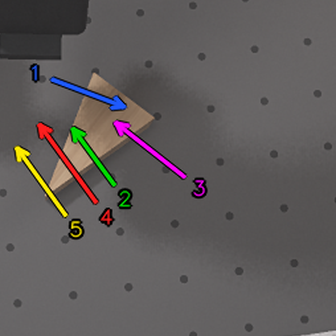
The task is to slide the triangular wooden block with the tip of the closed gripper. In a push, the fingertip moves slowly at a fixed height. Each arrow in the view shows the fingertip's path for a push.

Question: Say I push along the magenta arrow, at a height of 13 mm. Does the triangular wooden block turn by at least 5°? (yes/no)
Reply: yes
